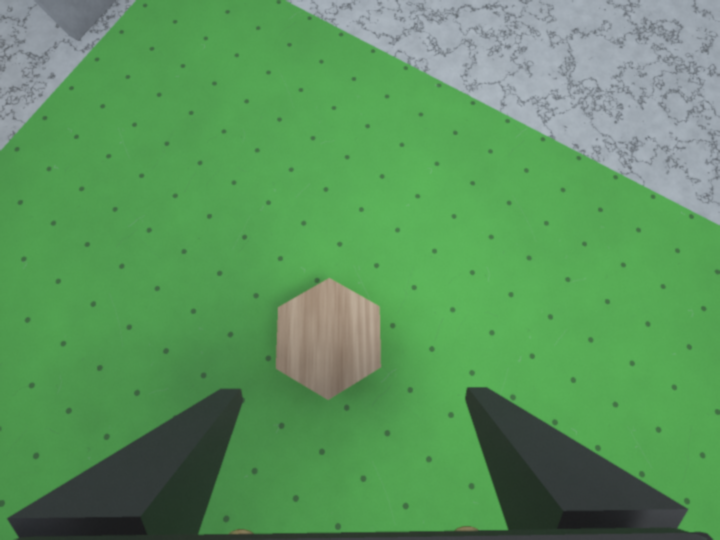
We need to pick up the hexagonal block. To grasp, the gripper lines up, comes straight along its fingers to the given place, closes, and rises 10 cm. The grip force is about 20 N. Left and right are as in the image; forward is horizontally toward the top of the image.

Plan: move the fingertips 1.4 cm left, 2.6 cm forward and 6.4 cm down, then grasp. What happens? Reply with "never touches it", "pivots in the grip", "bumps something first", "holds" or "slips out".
holds

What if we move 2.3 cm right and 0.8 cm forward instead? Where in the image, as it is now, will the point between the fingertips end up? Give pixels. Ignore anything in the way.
(426, 368)

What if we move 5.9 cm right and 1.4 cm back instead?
(539, 439)
